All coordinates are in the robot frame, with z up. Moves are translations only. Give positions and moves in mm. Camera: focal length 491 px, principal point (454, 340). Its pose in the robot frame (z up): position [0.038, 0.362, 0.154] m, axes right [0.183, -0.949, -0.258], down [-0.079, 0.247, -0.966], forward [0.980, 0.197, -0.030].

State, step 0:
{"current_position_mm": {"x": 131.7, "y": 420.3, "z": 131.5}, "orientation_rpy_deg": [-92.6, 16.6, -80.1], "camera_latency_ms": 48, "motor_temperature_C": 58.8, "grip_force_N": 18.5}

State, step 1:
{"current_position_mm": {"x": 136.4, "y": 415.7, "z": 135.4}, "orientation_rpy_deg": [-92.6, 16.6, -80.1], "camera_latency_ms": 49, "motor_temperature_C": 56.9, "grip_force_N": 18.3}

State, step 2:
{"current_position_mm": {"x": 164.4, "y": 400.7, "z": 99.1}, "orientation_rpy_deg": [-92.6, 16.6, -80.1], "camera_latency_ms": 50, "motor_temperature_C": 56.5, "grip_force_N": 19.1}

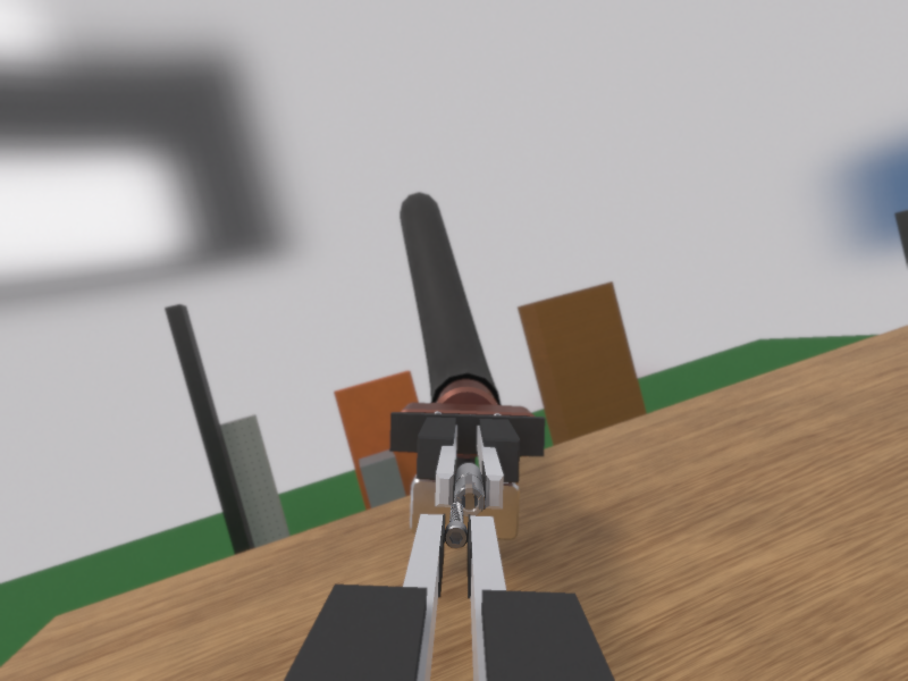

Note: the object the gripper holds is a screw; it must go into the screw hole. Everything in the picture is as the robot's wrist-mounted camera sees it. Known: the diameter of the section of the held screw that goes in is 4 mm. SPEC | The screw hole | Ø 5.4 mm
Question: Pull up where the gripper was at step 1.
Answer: {"x": 136.4, "y": 415.7, "z": 135.4}

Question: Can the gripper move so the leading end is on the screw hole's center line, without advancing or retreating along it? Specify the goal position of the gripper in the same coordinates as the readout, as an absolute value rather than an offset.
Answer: {"x": 165.0, "y": 397.0, "z": 97.9}
